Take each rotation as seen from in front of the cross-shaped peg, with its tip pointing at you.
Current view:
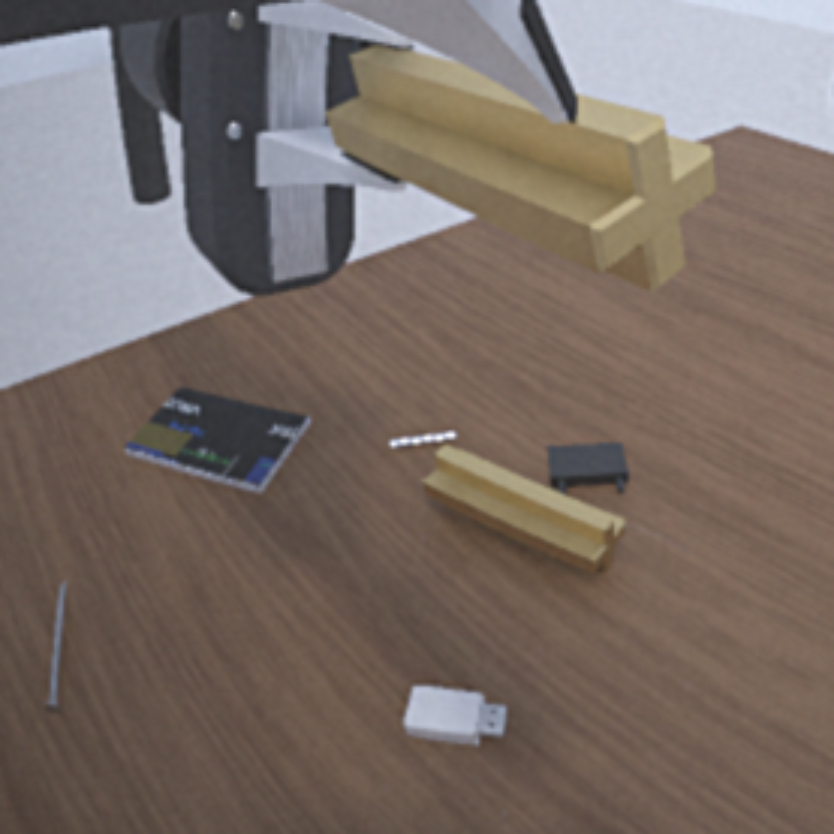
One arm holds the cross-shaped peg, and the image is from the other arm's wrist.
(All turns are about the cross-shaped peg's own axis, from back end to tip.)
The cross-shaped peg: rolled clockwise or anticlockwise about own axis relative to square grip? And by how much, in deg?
Anticlockwise, 19°

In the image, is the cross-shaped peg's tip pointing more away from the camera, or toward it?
Toward
